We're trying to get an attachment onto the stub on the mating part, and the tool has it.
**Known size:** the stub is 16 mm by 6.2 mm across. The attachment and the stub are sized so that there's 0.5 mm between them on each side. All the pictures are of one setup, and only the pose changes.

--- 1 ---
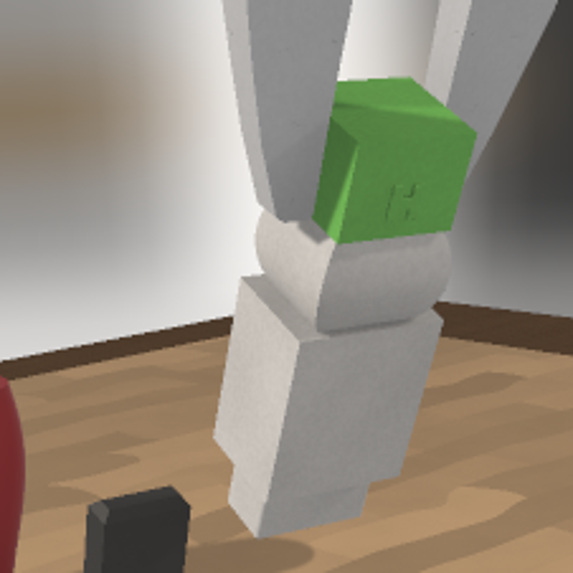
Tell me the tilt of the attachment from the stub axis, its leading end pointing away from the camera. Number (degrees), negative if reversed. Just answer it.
4
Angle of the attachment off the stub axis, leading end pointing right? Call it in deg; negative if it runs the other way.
-2
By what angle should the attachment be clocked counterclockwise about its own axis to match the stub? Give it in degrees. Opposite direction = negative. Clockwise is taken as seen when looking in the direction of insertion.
2
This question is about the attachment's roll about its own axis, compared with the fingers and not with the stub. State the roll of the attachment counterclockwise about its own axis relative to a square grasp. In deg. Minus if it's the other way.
-2
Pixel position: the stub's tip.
(140, 497)

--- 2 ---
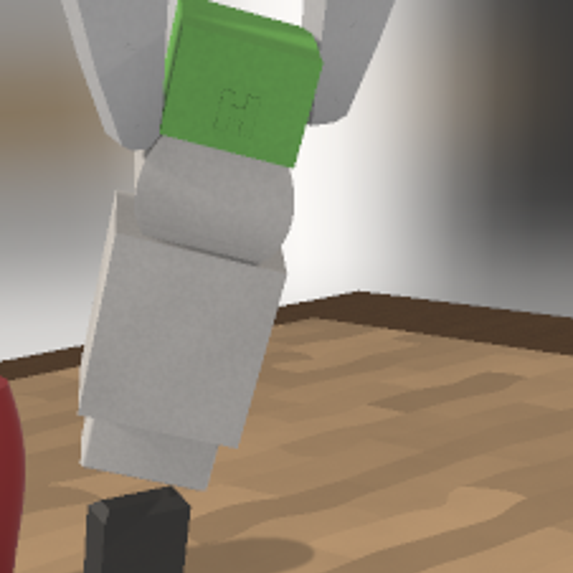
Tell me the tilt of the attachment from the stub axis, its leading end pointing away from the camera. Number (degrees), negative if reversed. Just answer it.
-3
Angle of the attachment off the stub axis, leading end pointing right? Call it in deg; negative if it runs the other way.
-8
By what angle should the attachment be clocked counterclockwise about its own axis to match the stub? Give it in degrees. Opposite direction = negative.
28
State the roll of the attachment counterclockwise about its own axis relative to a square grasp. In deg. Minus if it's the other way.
-28
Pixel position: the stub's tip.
(140, 497)

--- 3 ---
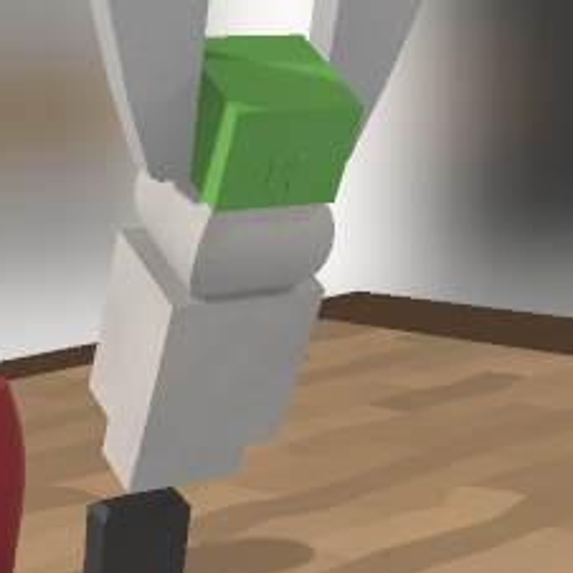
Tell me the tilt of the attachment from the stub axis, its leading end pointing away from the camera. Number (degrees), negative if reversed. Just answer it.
10
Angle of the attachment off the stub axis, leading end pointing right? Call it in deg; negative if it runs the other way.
-7
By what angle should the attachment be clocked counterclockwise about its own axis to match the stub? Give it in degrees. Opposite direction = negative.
1
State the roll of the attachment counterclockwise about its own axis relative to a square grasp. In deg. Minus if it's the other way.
0
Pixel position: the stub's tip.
(140, 497)

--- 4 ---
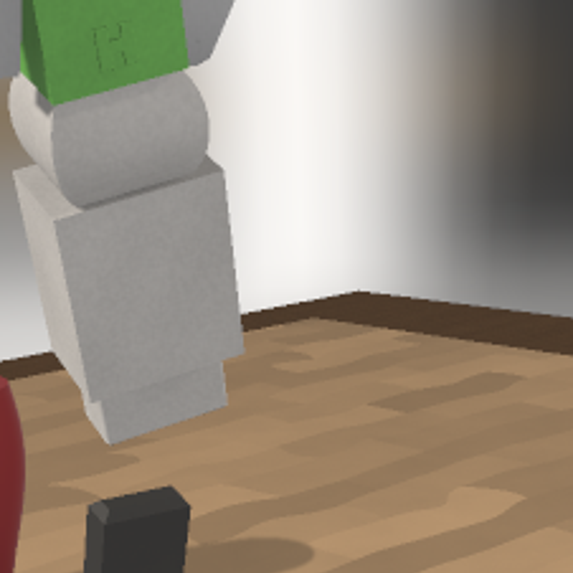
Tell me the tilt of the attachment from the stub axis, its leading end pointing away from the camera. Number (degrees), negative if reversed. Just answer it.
4
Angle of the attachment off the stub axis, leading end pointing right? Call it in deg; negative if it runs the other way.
13
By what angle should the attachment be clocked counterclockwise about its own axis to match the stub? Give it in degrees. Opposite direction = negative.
6
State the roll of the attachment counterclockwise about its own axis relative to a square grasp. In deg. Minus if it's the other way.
-7
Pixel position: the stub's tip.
(140, 497)

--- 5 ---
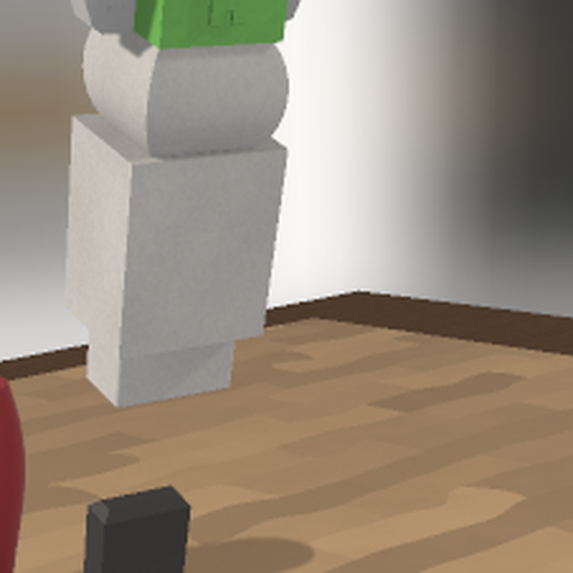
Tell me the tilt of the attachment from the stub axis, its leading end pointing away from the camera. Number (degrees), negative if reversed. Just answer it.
0
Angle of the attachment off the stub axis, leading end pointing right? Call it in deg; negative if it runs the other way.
0
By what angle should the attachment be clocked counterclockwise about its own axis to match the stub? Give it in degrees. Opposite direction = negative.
-1
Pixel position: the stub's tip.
(140, 497)

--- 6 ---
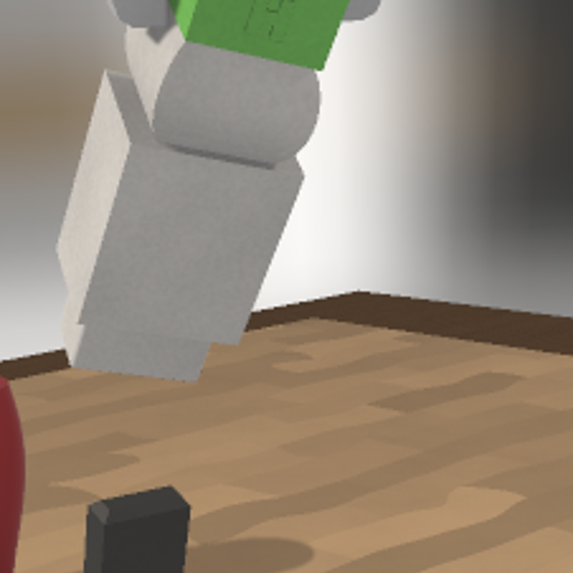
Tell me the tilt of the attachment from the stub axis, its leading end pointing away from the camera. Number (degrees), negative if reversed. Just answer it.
8
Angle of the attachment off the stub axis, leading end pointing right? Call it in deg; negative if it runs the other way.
-12
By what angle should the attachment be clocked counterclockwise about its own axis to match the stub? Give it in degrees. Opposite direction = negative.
14
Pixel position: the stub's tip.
(140, 497)

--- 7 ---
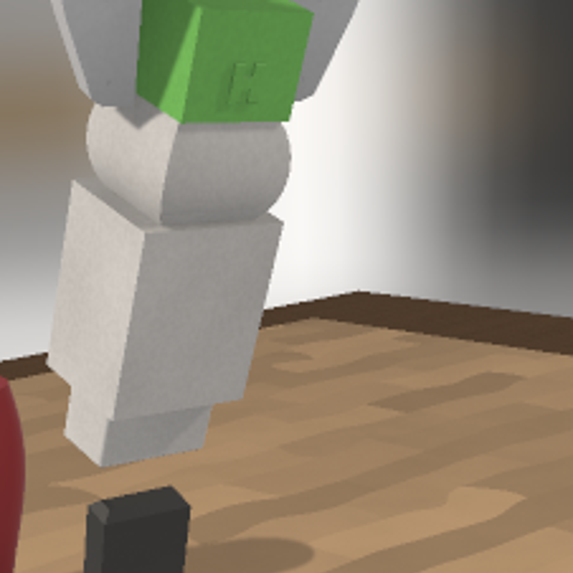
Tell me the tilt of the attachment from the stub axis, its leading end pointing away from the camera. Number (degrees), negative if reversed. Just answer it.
-2
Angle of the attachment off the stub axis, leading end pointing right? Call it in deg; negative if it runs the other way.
-5
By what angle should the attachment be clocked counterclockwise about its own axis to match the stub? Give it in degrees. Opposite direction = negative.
-7
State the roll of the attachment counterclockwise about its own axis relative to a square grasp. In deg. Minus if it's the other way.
13
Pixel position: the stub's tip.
(140, 497)

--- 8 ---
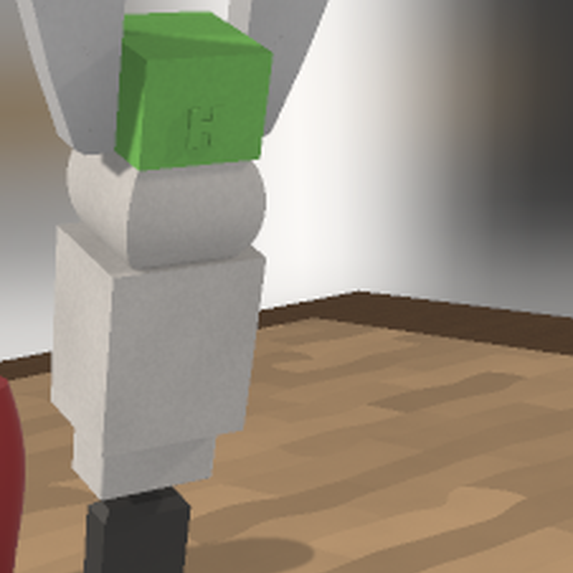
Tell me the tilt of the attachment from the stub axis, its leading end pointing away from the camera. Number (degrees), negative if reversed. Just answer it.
0
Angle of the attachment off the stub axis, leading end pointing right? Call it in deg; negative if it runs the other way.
0
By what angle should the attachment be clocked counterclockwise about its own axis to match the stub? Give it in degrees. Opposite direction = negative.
0
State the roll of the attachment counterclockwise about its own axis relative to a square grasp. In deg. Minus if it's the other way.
0
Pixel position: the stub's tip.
(140, 497)
